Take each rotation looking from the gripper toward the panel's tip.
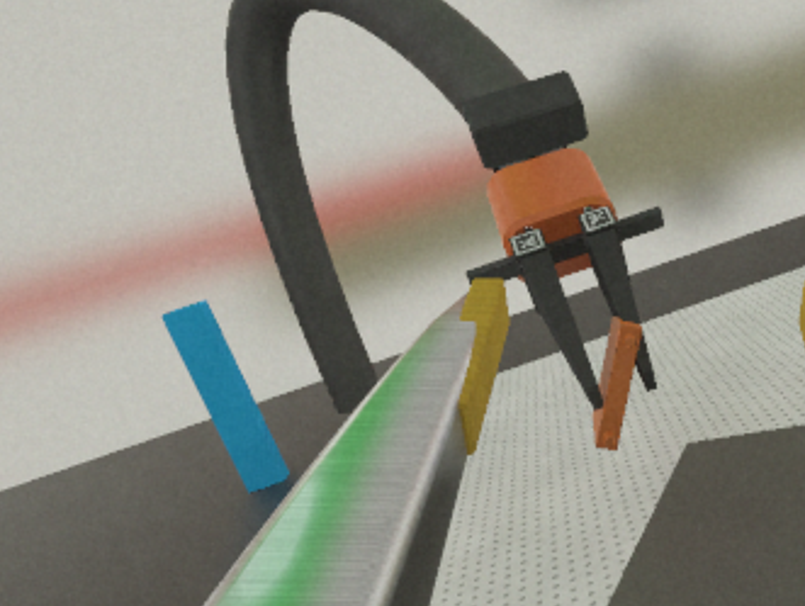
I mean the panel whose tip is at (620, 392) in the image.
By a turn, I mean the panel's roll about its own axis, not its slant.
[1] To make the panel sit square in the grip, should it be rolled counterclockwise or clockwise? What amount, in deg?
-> 30° clockwise
